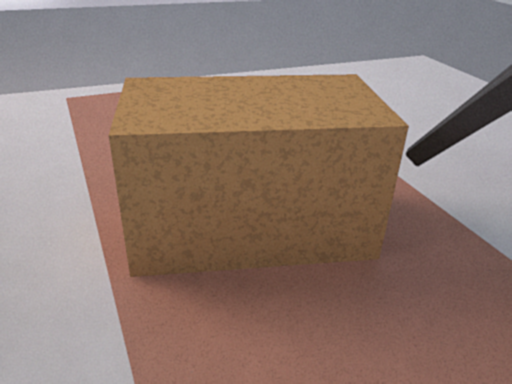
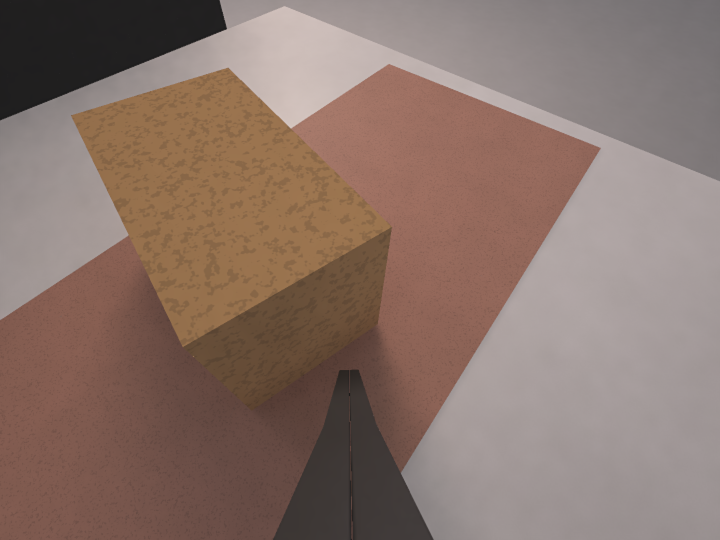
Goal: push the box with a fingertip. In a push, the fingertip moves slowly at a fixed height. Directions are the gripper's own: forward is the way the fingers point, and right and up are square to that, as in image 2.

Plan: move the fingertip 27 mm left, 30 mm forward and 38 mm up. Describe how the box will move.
It slides along with almost no turn.
